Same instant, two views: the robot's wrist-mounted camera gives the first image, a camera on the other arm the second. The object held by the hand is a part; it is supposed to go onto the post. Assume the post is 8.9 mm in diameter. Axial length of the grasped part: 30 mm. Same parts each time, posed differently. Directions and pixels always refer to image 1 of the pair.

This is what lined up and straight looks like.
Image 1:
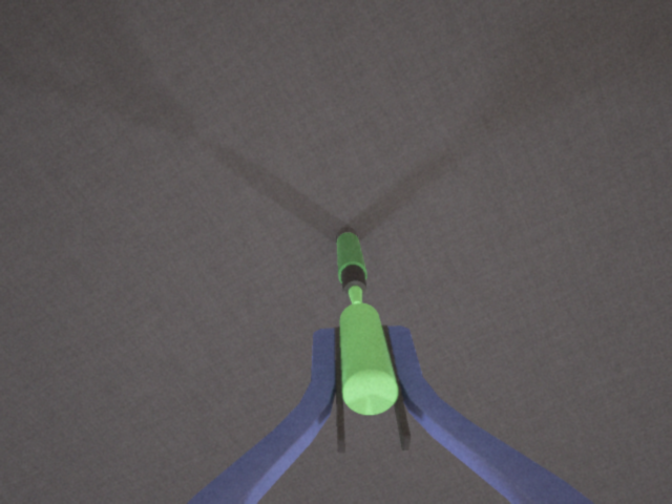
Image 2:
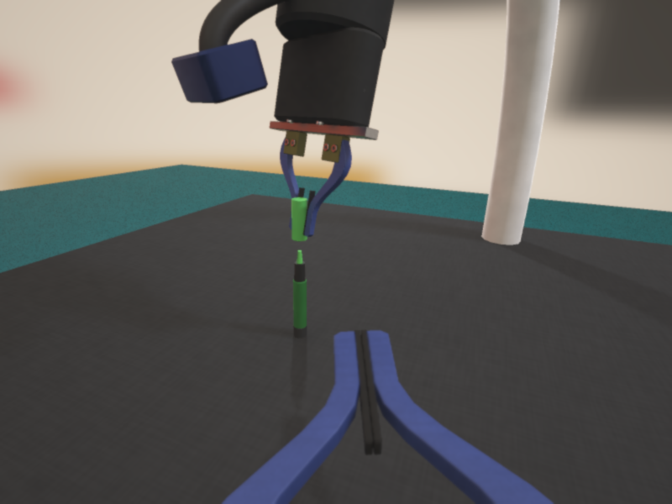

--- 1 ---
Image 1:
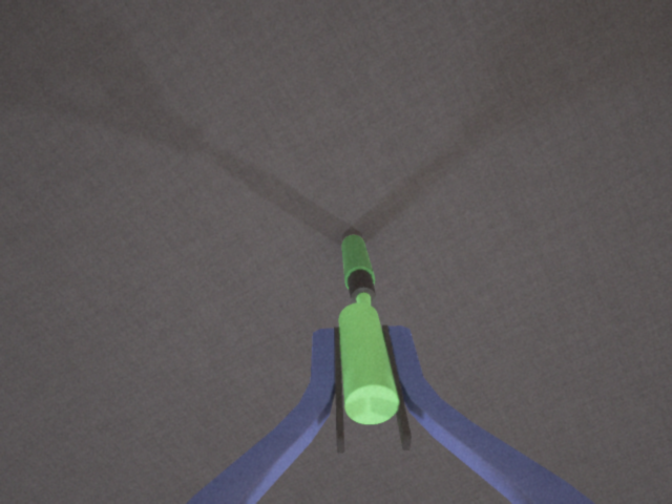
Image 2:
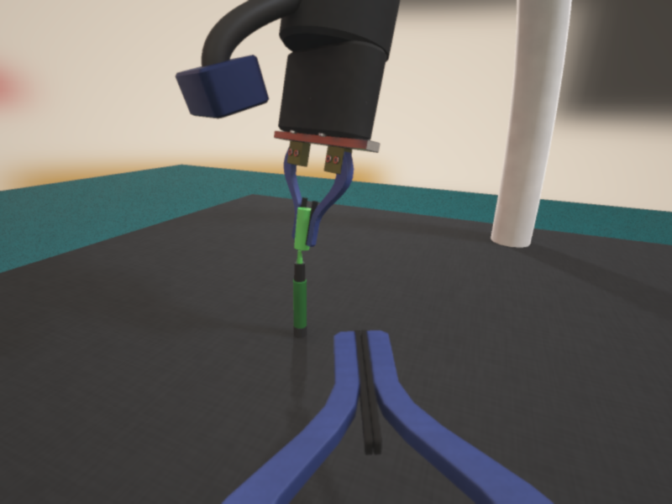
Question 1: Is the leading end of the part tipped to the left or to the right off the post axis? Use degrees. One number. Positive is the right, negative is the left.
0
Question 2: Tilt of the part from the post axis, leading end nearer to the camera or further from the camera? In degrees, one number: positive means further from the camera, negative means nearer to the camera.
-7
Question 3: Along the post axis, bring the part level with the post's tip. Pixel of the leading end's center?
(357, 314)
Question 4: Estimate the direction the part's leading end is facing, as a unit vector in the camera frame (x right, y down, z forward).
[-0.04, -0.42, 0.90]
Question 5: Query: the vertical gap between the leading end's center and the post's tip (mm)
2.6
